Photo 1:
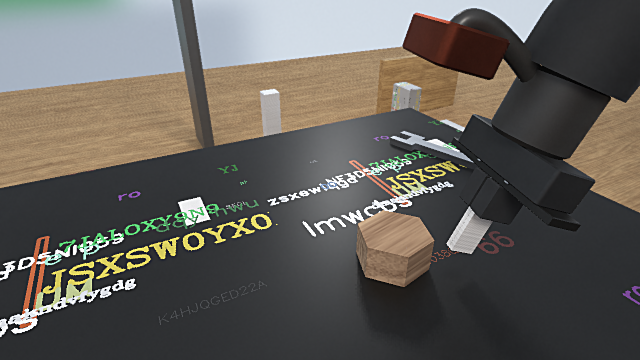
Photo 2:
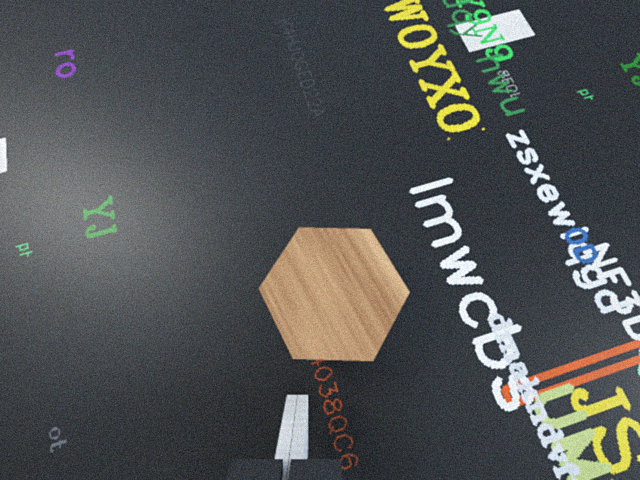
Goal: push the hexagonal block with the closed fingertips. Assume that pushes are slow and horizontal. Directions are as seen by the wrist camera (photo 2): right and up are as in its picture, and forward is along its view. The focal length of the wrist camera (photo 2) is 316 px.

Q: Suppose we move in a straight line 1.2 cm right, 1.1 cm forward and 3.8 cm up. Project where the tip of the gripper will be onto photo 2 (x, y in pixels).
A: (327, 316)

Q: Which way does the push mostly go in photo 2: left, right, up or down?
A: up

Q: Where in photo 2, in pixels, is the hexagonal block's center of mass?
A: (332, 294)

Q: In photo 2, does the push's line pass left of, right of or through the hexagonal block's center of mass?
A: Through it

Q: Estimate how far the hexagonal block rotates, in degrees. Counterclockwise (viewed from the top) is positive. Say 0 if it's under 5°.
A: 0
